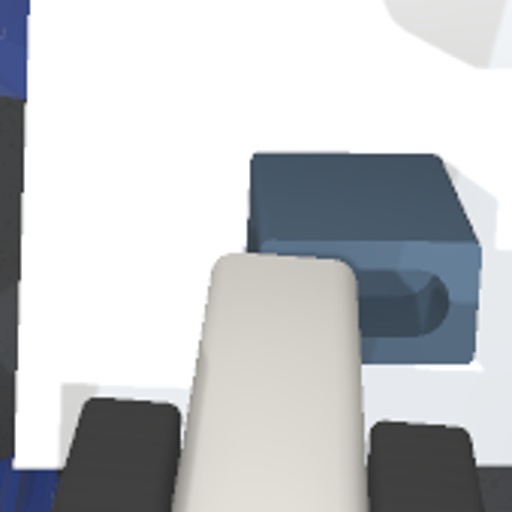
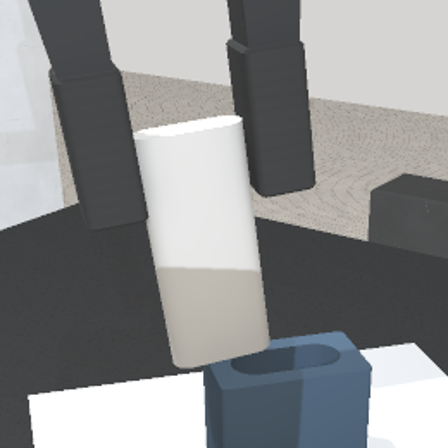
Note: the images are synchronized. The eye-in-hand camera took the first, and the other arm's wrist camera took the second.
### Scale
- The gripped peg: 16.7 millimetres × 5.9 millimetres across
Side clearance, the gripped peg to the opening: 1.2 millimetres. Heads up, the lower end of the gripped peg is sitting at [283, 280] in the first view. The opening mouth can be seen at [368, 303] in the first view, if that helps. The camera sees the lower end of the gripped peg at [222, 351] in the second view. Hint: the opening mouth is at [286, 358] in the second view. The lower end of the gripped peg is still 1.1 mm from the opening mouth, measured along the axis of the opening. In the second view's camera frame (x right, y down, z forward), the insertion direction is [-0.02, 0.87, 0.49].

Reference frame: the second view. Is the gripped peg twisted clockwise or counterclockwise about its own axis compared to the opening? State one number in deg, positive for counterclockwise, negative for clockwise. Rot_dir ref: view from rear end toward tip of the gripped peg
0
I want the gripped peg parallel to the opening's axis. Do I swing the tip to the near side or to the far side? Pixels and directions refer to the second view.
Near side
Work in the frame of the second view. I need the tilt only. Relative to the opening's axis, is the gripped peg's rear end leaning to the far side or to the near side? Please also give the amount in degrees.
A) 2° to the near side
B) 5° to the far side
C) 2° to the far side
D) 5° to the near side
A
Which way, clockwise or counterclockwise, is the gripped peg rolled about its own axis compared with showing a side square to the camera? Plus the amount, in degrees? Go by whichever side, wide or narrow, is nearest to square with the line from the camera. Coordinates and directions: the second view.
Counterclockwise, 10°
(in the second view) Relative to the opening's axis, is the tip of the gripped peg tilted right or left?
Right
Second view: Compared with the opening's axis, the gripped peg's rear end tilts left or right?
Left
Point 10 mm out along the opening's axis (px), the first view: [383, 361]
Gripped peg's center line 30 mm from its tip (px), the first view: [271, 488]
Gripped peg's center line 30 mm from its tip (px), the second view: [194, 178]
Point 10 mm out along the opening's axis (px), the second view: [286, 304]
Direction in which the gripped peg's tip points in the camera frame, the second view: [0.09, 0.85, 0.52]
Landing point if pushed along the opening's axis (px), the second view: [222, 357]
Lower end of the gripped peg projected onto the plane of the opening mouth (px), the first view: [282, 274]
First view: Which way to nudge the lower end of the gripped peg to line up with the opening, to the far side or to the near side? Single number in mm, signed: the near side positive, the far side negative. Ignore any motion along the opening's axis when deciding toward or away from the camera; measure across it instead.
-5.7
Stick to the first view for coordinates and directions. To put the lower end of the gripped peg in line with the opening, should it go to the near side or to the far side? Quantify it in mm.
Far side, 5.7 mm
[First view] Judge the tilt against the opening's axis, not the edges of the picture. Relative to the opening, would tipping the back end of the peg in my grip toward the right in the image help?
Yes
